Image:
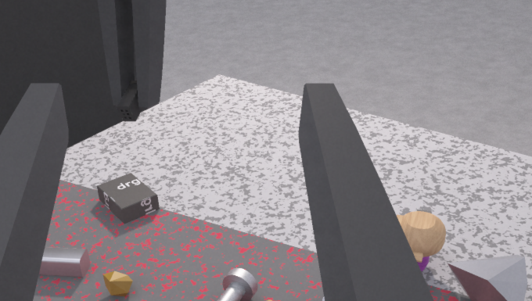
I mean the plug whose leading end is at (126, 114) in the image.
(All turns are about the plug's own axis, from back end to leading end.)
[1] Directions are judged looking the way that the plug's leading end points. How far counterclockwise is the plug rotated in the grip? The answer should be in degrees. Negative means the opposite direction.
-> -5.2
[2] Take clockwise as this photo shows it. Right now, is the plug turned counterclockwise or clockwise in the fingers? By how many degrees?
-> Counterclockwise, 5.2°
